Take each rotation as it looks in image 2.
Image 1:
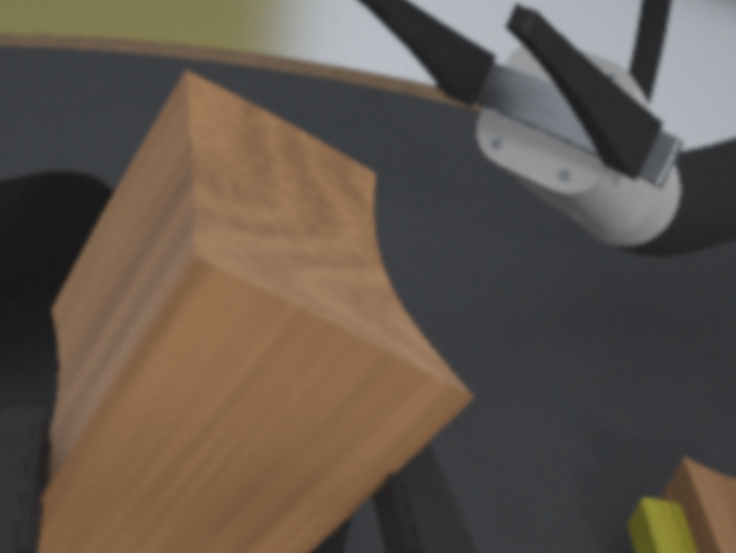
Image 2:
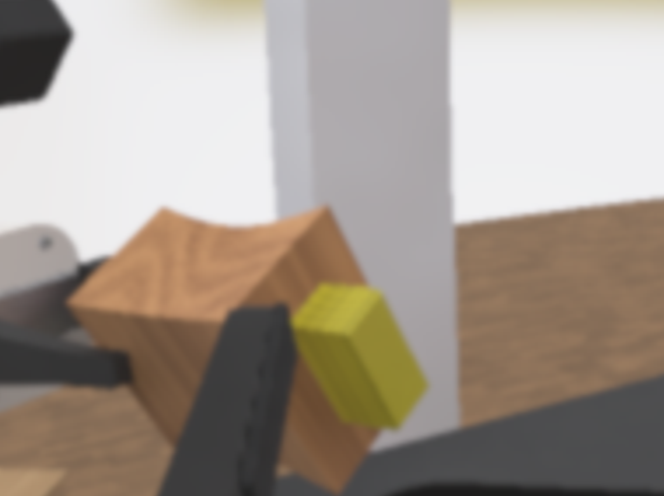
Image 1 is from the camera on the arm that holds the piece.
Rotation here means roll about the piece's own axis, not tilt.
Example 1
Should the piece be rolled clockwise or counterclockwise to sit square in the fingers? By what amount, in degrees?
Clockwise, 27 deg
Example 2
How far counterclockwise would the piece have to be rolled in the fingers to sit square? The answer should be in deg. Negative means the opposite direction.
-27
